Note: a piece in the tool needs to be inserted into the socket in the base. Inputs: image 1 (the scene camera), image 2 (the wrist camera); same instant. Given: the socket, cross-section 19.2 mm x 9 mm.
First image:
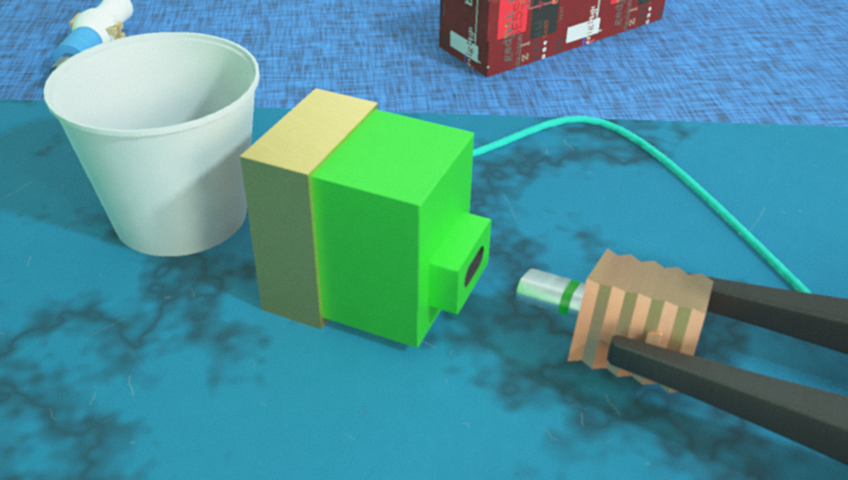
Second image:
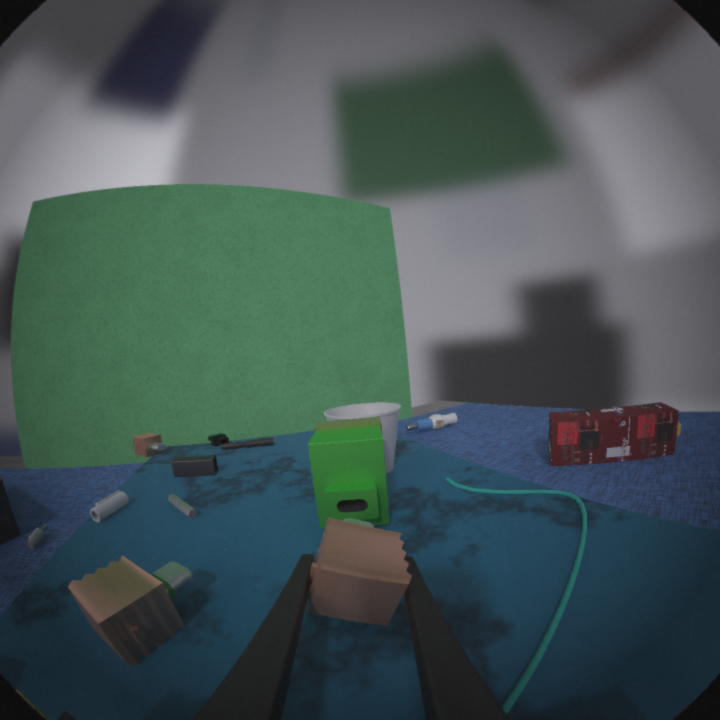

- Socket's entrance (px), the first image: (474, 266)
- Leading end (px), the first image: (523, 283)
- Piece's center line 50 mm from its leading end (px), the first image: (666, 325)
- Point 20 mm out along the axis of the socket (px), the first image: (528, 281)
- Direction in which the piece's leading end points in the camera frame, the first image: [-0.92, -0.26, 0.31]
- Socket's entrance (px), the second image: (352, 505)
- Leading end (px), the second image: (357, 525)
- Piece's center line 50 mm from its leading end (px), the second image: (356, 584)
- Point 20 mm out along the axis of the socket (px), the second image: (351, 522)
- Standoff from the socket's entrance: 17.5 mm
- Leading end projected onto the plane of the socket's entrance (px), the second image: (358, 511)
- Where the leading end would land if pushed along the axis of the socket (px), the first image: (476, 270)

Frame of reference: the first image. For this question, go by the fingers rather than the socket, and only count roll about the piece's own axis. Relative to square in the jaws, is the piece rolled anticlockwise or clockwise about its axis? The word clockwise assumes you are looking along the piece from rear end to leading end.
Clockwise

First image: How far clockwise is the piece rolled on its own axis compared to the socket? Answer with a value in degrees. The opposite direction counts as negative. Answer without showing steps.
20

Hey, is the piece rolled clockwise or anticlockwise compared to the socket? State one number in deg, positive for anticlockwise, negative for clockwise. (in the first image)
-20

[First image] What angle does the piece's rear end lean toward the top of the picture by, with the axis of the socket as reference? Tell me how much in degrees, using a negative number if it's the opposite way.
0

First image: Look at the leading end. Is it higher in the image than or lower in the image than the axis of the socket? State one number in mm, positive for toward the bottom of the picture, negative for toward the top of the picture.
1.1

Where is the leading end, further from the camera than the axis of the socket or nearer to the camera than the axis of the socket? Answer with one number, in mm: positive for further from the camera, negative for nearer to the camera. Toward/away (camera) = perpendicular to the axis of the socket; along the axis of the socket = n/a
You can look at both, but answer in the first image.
5.3

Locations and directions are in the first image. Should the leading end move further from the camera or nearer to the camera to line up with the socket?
Nearer

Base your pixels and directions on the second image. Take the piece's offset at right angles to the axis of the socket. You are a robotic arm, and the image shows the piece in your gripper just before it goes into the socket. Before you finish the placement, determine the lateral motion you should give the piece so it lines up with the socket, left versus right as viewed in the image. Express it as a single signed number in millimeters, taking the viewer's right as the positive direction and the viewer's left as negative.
-3.7 mm
